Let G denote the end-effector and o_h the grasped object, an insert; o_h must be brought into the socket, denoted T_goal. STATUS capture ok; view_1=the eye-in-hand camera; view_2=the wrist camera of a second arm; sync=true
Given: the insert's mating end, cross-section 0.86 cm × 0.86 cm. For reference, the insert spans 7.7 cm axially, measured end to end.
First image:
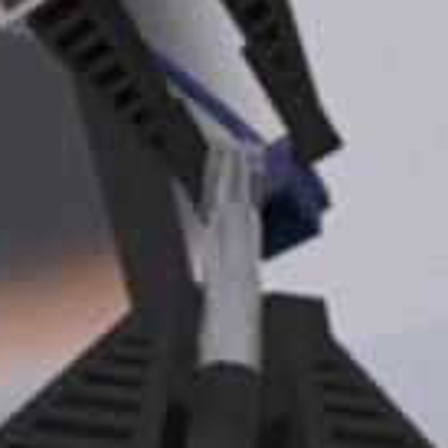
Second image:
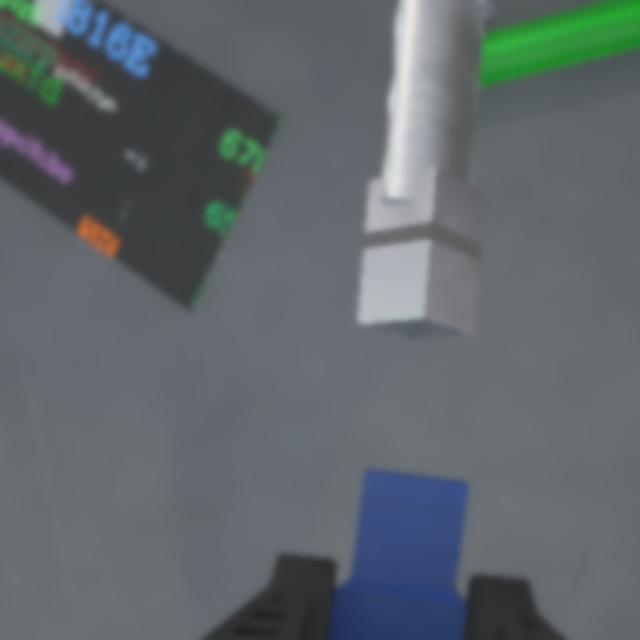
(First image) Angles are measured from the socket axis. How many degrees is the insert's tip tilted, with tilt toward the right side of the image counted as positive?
-2.1°
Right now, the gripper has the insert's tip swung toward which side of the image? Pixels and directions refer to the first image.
Left
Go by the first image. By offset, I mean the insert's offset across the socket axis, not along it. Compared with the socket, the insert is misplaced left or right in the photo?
Left
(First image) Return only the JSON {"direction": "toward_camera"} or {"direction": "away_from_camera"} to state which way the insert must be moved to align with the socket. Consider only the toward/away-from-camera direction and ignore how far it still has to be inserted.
{"direction": "away_from_camera"}
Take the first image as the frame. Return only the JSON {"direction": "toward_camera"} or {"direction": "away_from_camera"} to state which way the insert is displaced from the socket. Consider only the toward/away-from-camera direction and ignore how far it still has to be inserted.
{"direction": "toward_camera"}
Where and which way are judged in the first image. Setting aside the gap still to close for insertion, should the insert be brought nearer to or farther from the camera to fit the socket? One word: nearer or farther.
farther
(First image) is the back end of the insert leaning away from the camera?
no
